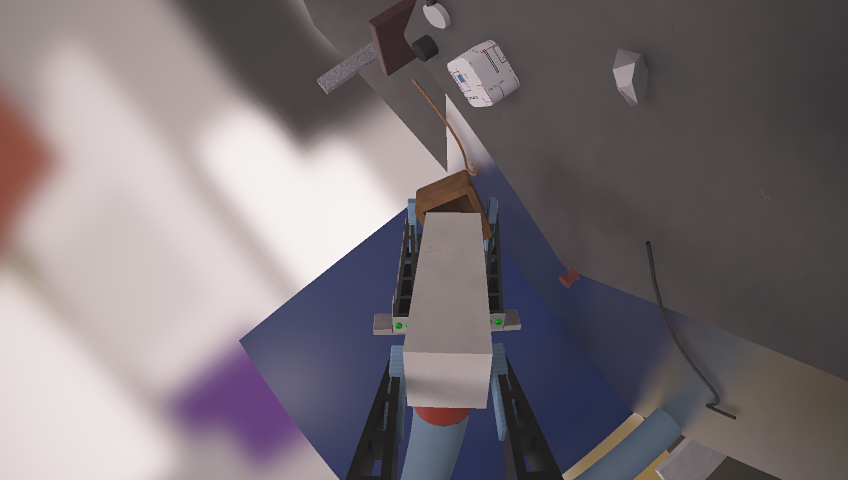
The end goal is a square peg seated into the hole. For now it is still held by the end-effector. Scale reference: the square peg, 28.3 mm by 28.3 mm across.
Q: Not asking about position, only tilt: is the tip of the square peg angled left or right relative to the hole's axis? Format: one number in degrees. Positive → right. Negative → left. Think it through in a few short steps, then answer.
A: Tip at [453, 236]
50 mm back along its center line: [451, 292]
If it were straight, that would be at [458, 289]
The difference has a component of 7.9 px left
At about 2.32 px/mm, that's 7.9 / 2.32 = 3.4 mm
Its rear end leans asin(3.4 / 50) = 4° that way, so its tip points right
=> 4

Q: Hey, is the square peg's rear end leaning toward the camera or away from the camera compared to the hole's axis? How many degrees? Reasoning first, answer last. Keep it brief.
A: If it were straight, the square peg would be seen about 28° from end-on
It's seen about 29° from end-on
Its rear end leans 29 - 28 = 1° away from the camera, so its tip points toward the camera
=> 1 degree away

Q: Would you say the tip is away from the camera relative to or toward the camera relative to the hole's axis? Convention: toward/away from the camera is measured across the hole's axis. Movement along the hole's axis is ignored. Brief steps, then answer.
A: Tip at [453, 236], hole at [454, 223]
Gap along the axis ≈ 27.5 mm
Pushed straight in, it lands at [450, 215]
Its miss has a component of 8.2 px toward the camera
Scale that way ≈ 1.51 px/mm
Offset = 8.2 / 1.51 = 5.4 mm
=> toward

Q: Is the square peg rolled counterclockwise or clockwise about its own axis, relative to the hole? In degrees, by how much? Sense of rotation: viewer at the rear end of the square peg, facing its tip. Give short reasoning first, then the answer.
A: Across its tip, its midline runs from [426, 236] to [479, 236]
Matched to the hole, that would run from [429, 245] to [477, 227]
So it's rolled about 24° clockwise
=> 24 degrees clockwise
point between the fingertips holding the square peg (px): [447, 351]
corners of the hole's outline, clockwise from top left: [422, 212], [467, 193], [484, 233], [442, 250]
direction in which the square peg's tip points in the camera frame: [0.07, -0.49, 0.87]
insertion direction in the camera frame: [0.01, -0.47, 0.88]
